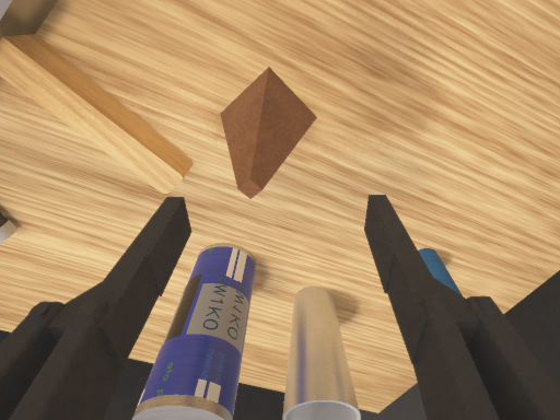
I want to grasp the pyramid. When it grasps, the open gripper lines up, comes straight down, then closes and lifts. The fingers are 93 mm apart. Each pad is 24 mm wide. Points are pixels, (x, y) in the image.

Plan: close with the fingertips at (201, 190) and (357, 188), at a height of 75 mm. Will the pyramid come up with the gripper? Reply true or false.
false
